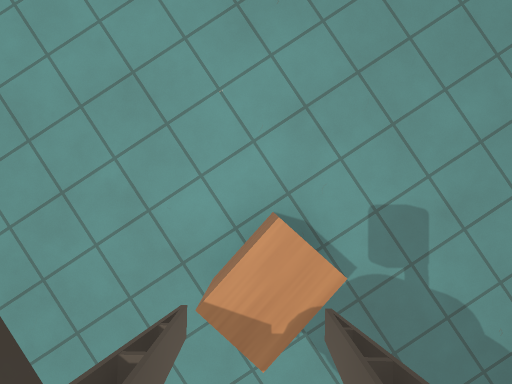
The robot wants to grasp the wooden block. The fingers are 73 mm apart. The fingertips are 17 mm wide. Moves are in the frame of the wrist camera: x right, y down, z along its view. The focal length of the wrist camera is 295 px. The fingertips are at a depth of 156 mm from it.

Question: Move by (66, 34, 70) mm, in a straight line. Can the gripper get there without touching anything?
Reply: No.
